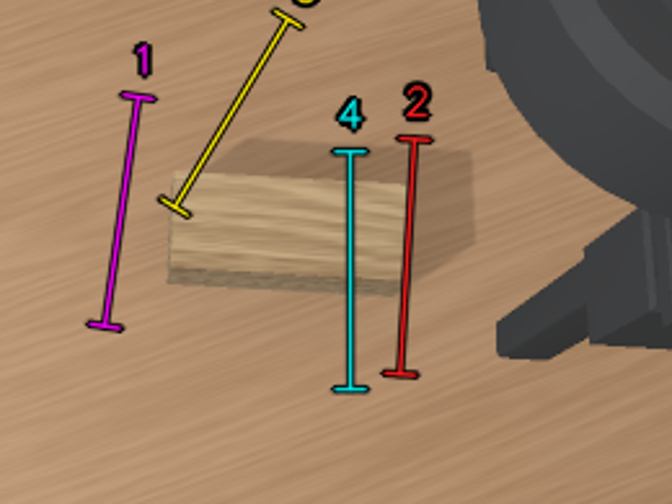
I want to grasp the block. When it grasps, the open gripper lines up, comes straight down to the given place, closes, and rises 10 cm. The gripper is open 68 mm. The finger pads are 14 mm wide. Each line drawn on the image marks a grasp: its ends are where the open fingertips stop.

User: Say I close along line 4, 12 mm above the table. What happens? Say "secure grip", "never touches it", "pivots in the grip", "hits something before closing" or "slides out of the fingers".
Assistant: secure grip
